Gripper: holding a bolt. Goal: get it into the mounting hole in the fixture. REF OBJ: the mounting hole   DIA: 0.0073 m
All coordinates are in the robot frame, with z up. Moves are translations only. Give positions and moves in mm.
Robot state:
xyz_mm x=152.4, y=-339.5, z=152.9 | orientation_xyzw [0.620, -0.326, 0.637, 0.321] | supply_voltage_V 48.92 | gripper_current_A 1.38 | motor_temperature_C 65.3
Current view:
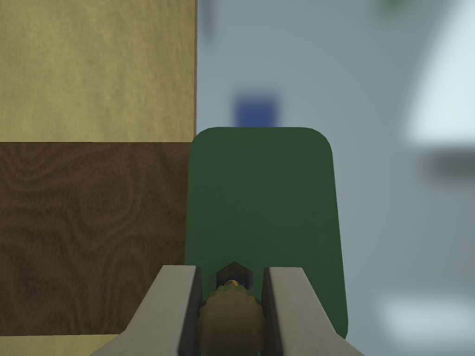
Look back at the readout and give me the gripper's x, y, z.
x=152.4, y=-339.5, z=152.9

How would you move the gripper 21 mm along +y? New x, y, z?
x=152.4, y=-318.5, z=152.9

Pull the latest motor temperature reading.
65.3 C
